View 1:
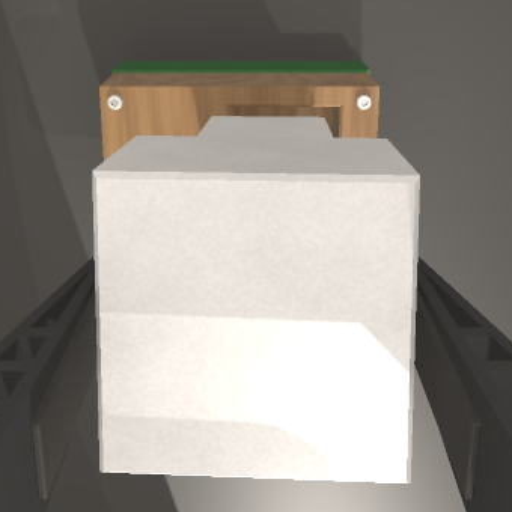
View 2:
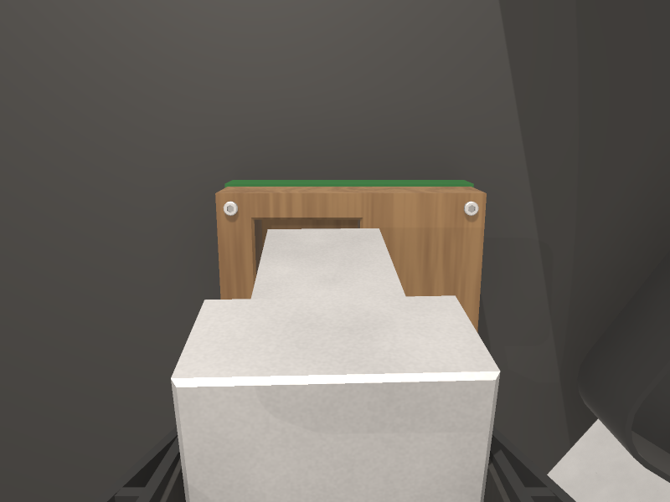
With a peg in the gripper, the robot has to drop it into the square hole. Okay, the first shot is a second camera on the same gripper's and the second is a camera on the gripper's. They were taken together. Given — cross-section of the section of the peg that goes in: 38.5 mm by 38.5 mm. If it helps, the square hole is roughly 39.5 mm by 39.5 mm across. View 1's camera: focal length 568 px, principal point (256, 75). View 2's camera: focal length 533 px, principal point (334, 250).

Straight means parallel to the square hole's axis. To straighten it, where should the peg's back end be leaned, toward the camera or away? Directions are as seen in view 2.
It should be leaned toward the camera.

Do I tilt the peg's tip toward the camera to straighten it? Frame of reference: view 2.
No.

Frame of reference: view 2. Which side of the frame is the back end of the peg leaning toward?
Right

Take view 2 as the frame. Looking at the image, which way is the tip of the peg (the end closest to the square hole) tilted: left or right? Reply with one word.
left

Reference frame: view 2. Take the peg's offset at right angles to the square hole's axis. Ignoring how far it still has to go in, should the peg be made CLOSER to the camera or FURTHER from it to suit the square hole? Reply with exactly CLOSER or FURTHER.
FURTHER

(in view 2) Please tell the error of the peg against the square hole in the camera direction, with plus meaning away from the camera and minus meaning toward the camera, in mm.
-0.9 mm

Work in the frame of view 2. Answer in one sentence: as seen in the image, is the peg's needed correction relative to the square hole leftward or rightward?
Its needed correction is leftward.
